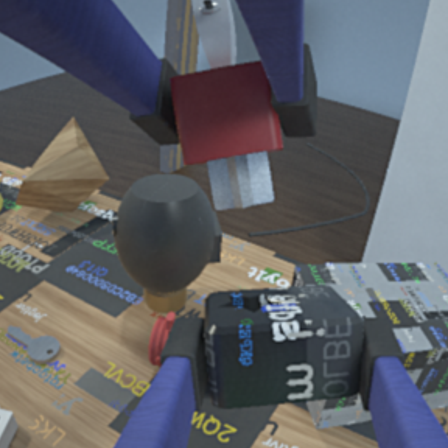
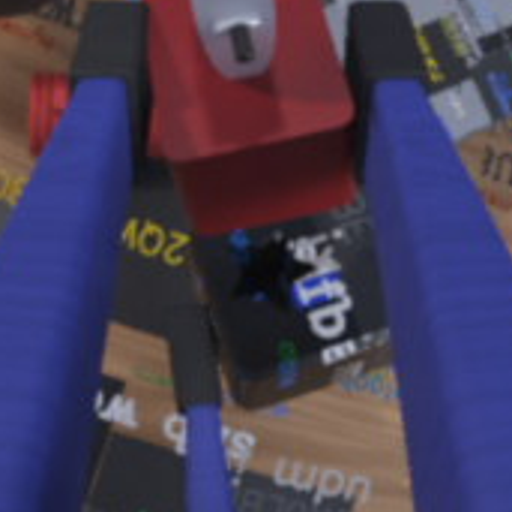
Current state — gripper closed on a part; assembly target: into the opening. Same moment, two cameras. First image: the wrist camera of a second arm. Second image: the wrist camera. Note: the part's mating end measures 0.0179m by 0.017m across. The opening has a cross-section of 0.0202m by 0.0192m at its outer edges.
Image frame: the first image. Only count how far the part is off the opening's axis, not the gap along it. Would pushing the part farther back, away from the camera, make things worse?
Yes
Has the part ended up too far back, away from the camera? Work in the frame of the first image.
Yes
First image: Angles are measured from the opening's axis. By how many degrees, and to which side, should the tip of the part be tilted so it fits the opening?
7° to the left
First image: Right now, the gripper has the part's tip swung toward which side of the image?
Right
